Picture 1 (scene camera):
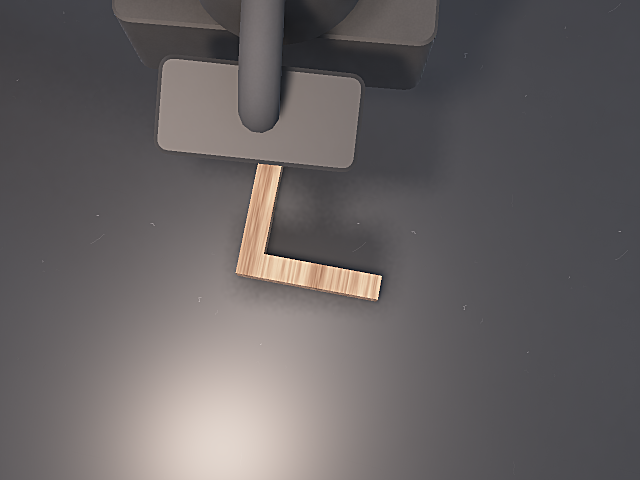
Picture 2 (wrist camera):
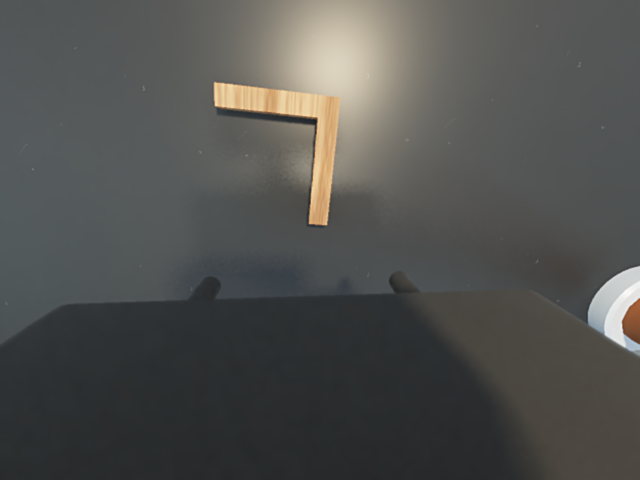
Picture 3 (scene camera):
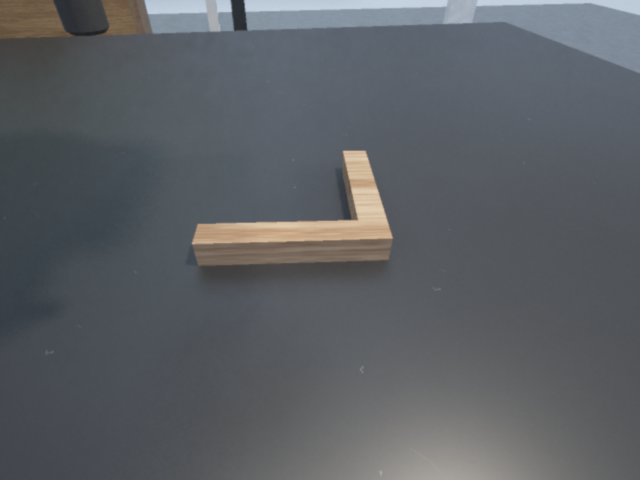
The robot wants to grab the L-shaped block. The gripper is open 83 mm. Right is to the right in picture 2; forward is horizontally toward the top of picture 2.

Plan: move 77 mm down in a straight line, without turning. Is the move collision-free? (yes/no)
yes
